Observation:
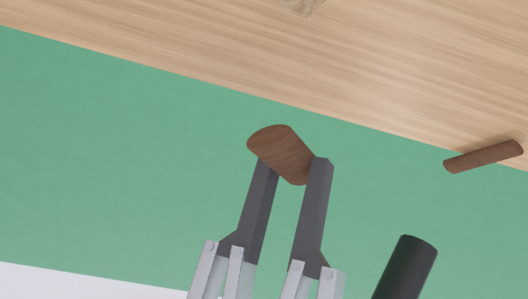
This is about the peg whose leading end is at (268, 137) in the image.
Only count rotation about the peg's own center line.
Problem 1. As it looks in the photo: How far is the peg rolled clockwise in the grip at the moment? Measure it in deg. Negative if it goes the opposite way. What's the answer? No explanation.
-26
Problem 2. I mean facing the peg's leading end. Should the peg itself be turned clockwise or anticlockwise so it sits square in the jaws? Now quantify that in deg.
26° clockwise
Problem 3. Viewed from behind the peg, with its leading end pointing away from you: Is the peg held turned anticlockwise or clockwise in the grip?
clockwise
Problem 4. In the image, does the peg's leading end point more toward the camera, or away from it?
toward
